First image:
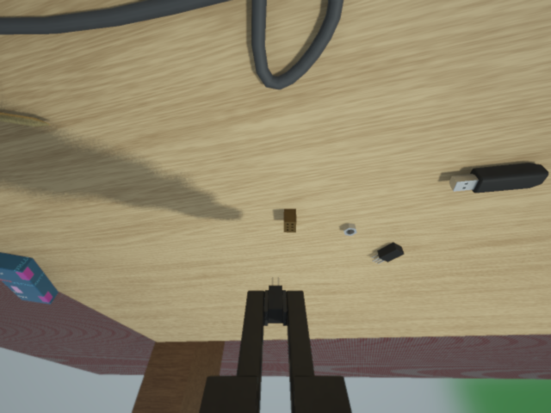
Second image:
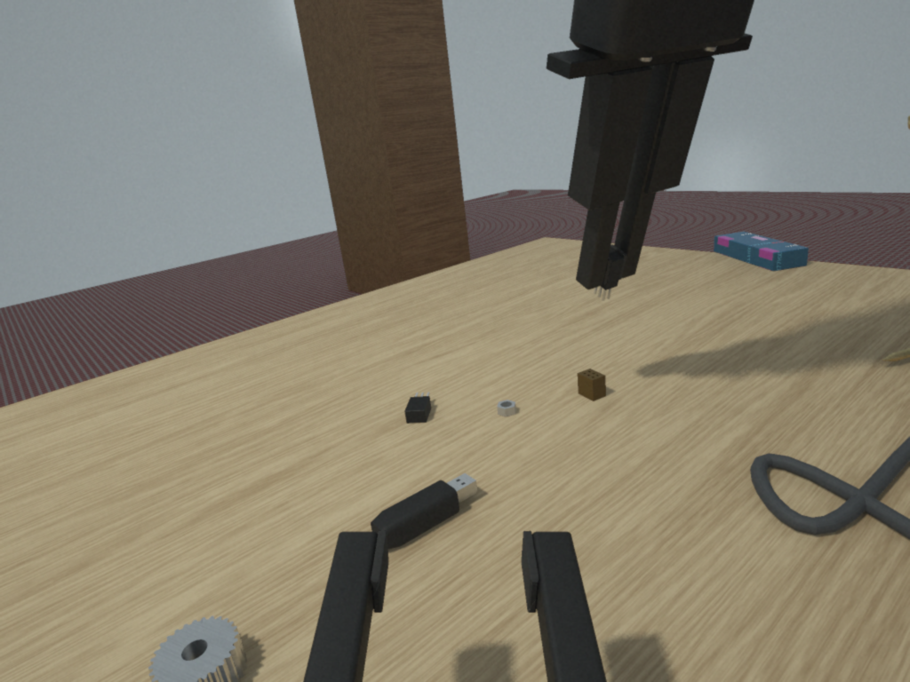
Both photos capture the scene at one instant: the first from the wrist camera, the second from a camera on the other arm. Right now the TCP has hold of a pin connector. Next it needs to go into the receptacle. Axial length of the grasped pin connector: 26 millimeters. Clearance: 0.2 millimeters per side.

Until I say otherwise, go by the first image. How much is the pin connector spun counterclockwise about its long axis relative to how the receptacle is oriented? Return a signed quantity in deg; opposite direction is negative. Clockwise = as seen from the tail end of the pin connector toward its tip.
-1
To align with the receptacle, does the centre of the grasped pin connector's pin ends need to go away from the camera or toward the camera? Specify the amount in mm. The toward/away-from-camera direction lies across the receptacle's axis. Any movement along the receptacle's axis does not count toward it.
away, 0.1 mm
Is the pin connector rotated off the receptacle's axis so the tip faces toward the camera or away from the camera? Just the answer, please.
away
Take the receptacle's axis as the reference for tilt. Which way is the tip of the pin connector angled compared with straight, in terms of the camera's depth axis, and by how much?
Away from the camera, 21°
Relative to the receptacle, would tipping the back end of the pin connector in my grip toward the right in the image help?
No
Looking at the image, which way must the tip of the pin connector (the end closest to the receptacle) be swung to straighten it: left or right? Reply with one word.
right
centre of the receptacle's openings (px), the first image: (289, 227)
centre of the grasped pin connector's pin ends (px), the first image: (275, 281)
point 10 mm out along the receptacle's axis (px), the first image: (289, 238)
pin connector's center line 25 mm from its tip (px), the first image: (275, 314)
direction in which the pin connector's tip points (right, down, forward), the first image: [0.00, -0.45, 0.89]
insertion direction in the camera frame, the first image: [0.05, -0.73, 0.68]
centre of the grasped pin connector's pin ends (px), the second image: (601, 296)
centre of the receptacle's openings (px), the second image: (591, 374)
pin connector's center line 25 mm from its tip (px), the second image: (610, 256)
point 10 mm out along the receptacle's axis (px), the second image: (590, 358)
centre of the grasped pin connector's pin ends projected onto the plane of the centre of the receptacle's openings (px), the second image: (603, 369)
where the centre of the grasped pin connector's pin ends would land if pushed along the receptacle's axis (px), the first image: (278, 226)
